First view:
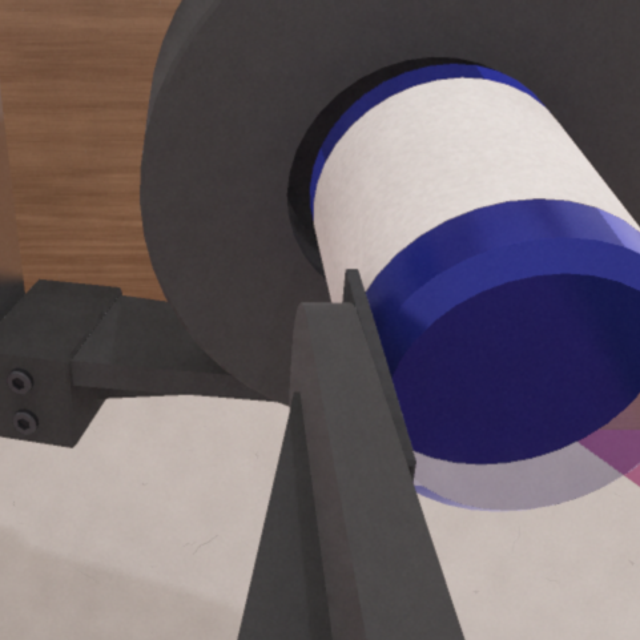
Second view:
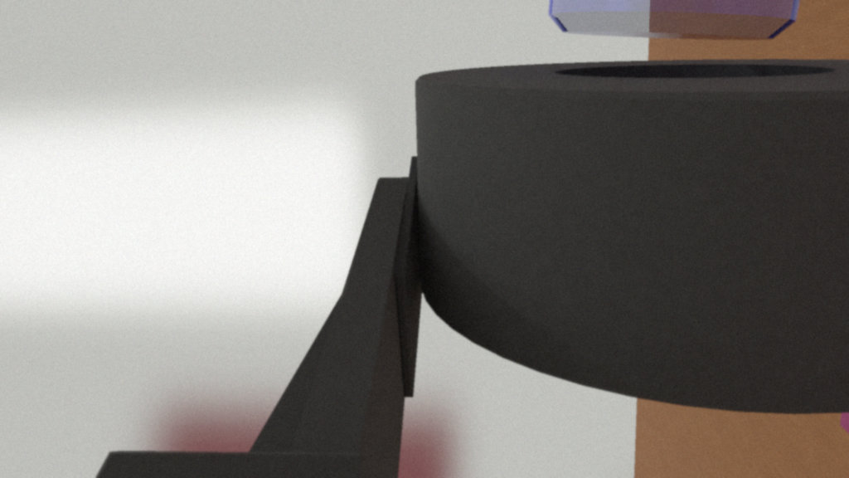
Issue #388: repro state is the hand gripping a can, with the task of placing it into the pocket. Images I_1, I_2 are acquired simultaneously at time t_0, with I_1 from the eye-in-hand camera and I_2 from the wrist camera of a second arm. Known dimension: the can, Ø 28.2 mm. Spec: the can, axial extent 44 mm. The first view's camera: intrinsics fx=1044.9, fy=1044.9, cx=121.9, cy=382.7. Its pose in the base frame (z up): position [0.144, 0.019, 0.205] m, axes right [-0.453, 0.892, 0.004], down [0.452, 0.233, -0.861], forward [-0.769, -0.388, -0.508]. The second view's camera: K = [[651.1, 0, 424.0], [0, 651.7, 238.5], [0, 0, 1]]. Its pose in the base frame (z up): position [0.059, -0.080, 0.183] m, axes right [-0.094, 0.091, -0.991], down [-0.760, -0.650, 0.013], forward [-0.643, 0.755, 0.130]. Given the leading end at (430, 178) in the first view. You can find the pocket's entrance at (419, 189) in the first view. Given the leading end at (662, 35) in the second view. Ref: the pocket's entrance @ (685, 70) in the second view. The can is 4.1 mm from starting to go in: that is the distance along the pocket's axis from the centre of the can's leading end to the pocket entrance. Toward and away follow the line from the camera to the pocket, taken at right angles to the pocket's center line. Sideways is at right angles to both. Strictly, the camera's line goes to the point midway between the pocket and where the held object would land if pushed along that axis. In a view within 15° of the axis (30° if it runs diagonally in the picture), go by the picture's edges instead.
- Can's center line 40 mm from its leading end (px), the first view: (522, 376)
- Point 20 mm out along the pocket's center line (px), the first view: (453, 260)
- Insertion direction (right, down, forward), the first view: [0.06, -0.53, 0.85]
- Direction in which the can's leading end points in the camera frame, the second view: [-0.04, 0.96, 0.28]
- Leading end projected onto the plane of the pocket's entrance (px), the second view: (659, 70)
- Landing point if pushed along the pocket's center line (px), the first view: (424, 165)

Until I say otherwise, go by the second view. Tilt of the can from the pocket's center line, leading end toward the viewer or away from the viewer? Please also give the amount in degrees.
Toward, 2°

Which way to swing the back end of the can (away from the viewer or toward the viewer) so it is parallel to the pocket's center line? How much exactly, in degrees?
Toward, 2°

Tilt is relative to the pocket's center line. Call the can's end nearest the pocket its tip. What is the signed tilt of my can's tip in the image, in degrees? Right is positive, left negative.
-3°

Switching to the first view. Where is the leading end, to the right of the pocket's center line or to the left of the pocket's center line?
Right

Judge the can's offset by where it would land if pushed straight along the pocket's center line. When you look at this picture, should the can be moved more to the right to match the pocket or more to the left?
left
